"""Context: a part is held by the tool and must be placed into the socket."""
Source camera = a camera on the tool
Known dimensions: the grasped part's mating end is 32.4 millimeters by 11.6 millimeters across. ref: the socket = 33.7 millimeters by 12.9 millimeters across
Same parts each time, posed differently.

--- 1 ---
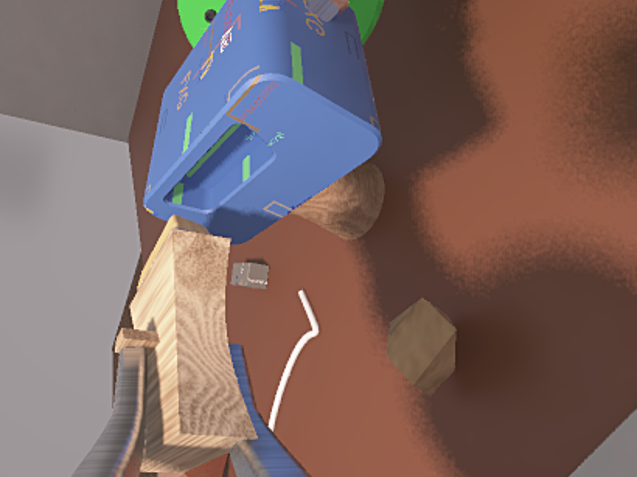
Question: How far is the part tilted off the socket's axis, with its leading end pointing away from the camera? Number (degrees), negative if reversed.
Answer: +4
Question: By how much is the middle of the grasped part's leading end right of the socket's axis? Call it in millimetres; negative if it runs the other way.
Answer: -9.4
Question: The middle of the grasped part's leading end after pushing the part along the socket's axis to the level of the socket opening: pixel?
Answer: (177, 215)

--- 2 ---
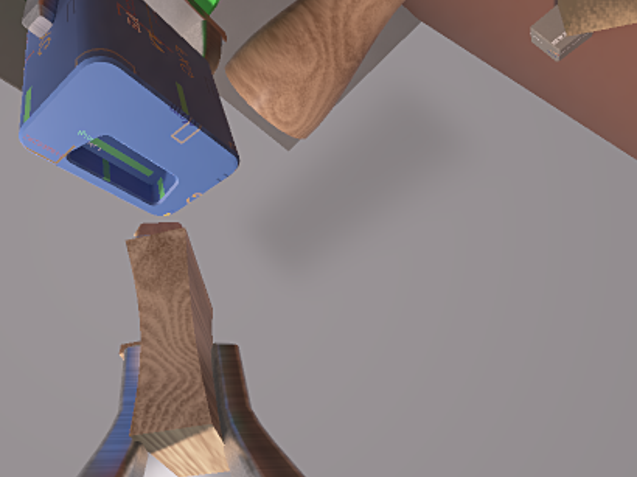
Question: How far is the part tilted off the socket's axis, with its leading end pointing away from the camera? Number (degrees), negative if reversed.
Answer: +5
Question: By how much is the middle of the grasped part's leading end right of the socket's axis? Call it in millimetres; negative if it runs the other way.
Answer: +8.2
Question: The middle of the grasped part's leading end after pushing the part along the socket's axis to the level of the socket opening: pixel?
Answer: (160, 189)

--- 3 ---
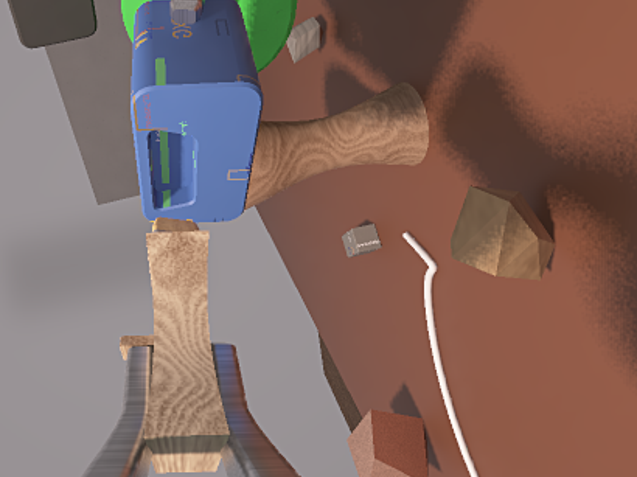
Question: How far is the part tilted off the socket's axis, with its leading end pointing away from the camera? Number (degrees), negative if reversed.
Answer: 0
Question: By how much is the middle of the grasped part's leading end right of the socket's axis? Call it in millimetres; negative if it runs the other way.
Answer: 0.0
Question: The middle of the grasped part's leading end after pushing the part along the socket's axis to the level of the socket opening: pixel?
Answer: (173, 174)

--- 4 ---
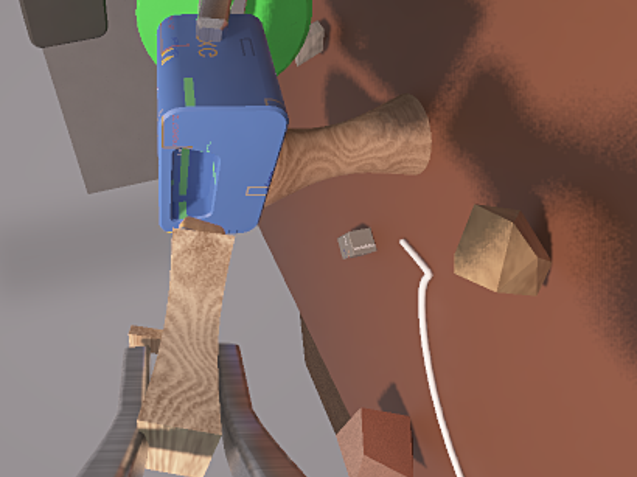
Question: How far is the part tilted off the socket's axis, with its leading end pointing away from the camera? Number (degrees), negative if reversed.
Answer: +5
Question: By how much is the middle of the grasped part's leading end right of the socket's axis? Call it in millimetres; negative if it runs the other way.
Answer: +0.5
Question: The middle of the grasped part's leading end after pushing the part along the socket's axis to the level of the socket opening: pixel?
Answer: (194, 179)

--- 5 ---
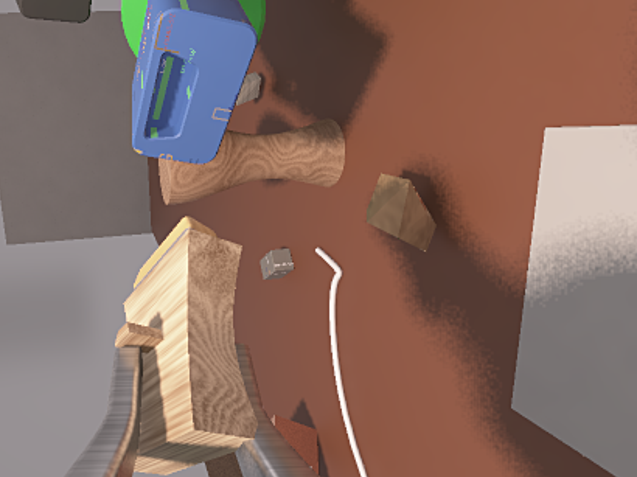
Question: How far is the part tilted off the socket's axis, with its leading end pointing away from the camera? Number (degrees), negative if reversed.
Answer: -7
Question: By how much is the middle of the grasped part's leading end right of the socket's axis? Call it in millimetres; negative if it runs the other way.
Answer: -3.6
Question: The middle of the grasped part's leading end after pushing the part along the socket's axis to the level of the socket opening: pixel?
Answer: (163, 124)
